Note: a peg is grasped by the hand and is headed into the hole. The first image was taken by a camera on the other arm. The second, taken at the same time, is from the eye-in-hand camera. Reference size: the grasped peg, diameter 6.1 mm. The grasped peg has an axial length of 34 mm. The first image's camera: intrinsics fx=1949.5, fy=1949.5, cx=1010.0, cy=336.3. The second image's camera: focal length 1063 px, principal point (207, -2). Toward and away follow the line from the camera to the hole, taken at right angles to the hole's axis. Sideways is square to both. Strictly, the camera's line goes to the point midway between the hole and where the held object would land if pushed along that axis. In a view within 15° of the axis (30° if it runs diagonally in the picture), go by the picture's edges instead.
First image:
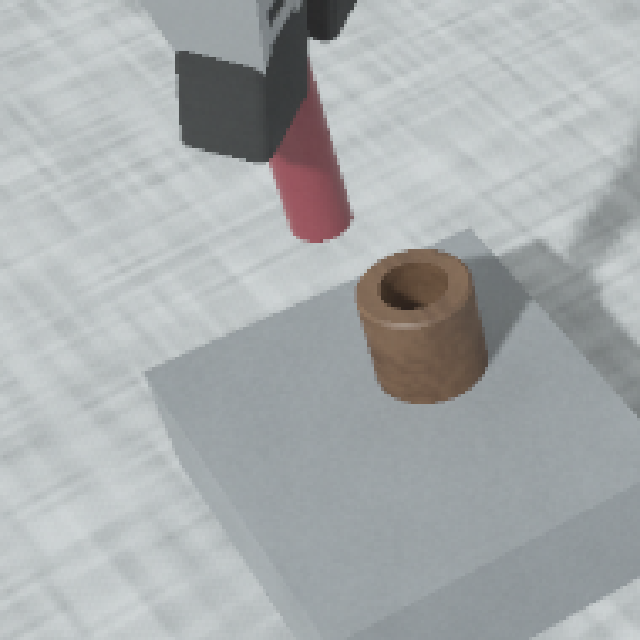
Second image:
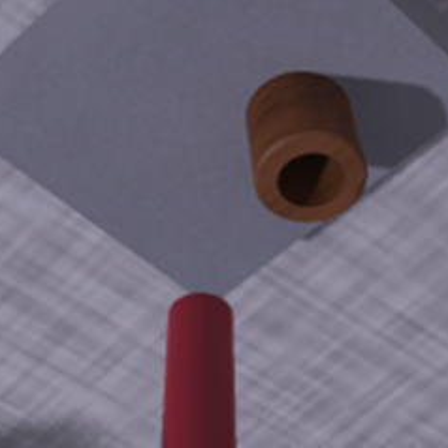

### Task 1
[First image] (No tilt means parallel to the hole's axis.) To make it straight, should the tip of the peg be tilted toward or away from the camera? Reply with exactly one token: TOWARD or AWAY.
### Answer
TOWARD
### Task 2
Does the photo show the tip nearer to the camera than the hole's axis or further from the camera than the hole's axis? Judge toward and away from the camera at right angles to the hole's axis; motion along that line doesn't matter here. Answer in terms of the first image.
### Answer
nearer
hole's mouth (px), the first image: (413, 285)
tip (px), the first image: (321, 223)
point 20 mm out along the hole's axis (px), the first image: (380, 148)
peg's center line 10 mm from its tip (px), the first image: (299, 148)
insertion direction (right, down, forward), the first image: [-0.05, 0.69, 0.72]
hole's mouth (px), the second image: (311, 180)
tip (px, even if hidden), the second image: (200, 313)
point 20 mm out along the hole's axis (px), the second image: (337, 312)
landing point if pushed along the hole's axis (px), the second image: (194, 173)
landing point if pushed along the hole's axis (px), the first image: (362, 368)
